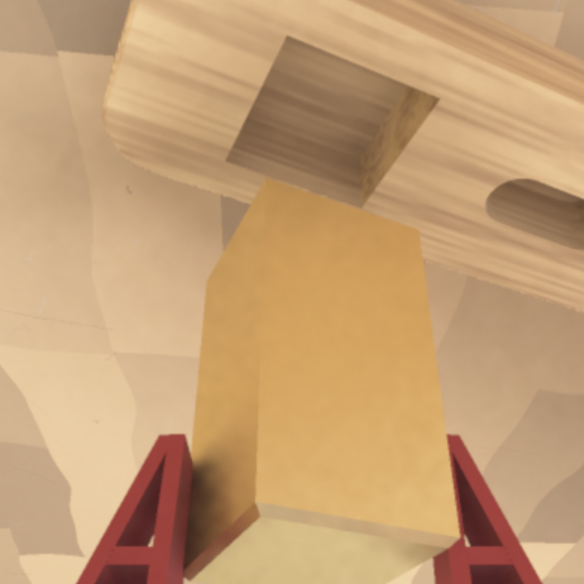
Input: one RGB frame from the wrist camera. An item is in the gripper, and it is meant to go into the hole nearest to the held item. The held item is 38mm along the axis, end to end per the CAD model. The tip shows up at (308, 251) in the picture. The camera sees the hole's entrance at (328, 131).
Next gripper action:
Move the item 3 mm right and 7 mm closer to the camera. Then guide it straight in.

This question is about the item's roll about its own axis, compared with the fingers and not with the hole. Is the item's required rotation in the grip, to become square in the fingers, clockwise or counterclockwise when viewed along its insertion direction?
Counterclockwise

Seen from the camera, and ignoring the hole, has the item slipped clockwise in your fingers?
Yes

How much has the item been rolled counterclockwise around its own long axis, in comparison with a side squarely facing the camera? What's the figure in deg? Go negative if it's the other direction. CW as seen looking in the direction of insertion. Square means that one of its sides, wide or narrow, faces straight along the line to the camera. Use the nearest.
-26
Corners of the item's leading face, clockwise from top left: (270, 179), (408, 226), (339, 309), (215, 274)
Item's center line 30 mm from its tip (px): (311, 486)
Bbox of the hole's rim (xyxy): [224, 35, 440, 208]
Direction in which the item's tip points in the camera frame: [-0.01, -0.80, 0.60]
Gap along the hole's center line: 13 mm
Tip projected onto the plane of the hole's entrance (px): (308, 176)
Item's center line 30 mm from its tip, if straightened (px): (309, 485)
